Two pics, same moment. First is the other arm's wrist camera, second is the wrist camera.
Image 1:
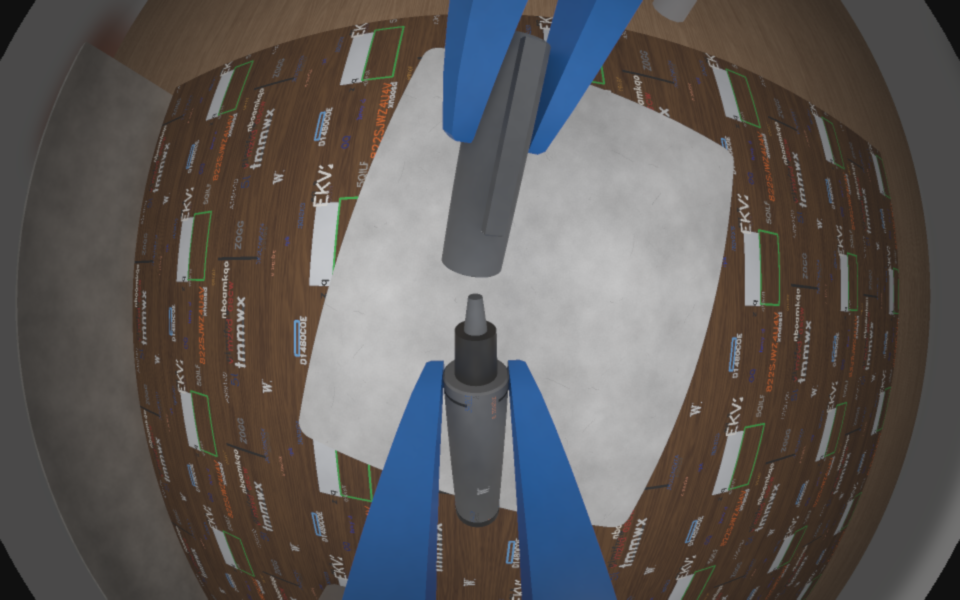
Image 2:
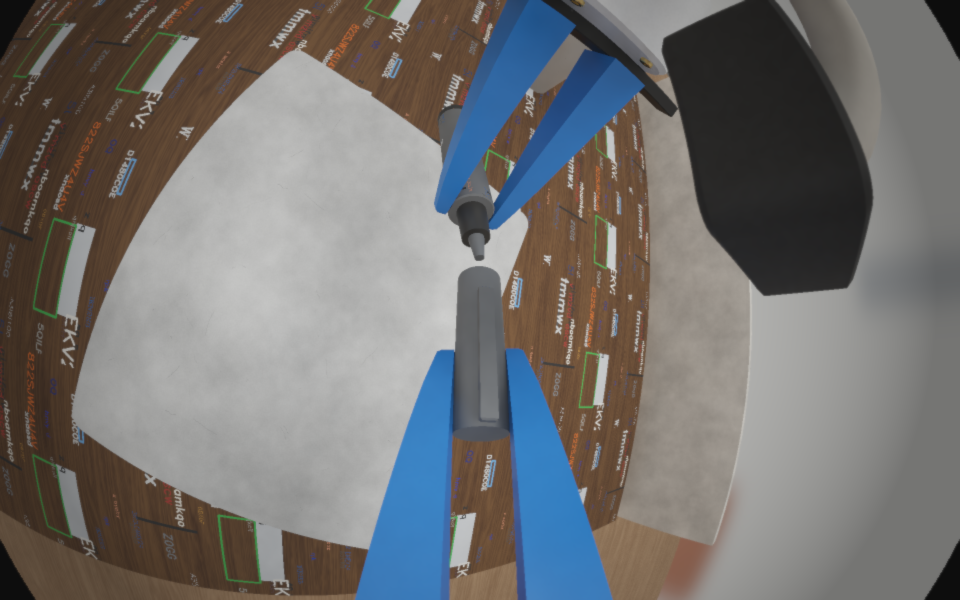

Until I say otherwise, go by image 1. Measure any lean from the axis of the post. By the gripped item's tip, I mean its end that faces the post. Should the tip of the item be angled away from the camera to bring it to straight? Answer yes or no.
no

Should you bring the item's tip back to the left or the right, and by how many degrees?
The right, 10°

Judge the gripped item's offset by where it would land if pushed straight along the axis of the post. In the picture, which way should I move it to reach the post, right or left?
right

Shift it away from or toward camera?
Toward
